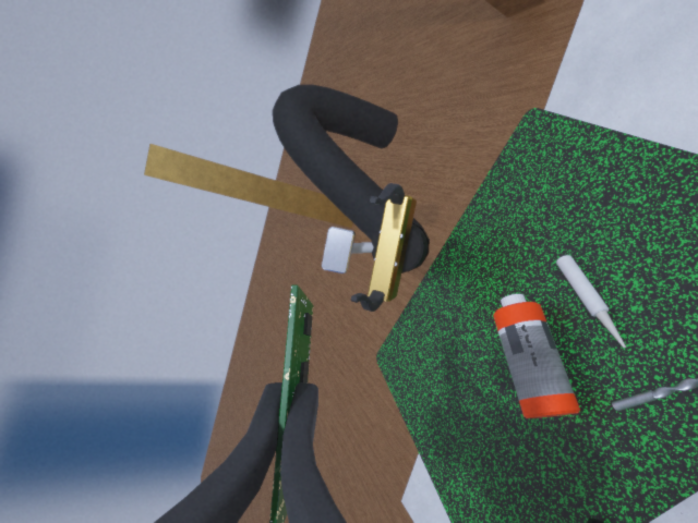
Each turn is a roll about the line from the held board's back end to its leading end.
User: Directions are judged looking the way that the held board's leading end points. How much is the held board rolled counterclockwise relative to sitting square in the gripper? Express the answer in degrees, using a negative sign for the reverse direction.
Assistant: -2
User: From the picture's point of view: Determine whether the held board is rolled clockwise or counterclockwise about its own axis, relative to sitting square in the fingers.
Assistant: clockwise
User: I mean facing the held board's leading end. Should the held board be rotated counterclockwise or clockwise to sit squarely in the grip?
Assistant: clockwise
